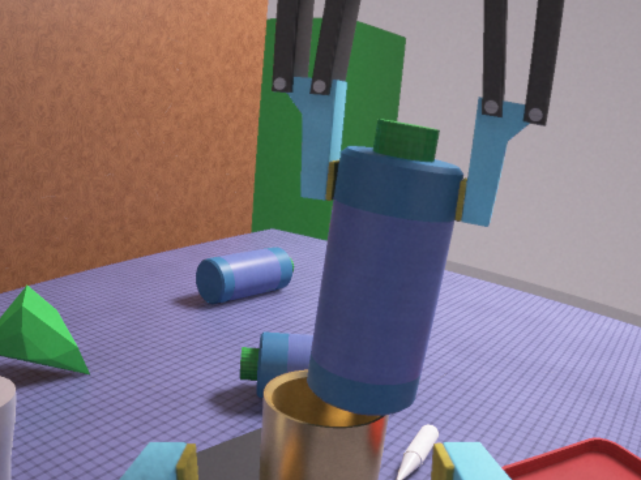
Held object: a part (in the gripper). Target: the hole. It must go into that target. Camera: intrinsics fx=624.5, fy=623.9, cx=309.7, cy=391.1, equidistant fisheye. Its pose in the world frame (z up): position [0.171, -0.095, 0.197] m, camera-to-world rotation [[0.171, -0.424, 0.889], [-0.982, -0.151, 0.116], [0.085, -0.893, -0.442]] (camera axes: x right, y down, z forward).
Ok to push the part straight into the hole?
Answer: Not yet. Tilt the part's rear end 2.9 deg to the left, pivoting on its bottom. Shift the part 1.3 cm to the left and 0.3 cm away from the viewer. Then slide it straight in.
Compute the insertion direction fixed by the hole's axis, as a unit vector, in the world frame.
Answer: [0.00, 0.00, -1.00]
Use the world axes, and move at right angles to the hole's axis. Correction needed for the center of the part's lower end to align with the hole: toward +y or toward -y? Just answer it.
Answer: +y
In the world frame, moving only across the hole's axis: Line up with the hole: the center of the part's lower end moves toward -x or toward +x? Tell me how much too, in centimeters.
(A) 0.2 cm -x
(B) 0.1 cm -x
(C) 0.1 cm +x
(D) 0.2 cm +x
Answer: D
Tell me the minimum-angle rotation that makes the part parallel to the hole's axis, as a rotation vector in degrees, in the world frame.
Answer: [-3, 0, 0]
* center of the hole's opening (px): [327, 396]
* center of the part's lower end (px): [360, 390]
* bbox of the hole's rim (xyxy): [271, 372, 382, 423]
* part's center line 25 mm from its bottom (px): [371, 334]
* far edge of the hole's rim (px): [331, 373]
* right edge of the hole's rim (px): [382, 403]
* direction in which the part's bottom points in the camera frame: [-0.13, 0.88, 0.45]
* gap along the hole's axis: 0.6 cm
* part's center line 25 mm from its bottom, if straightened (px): [368, 333]
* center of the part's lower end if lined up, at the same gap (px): [328, 382]
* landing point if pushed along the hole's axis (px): [358, 403]
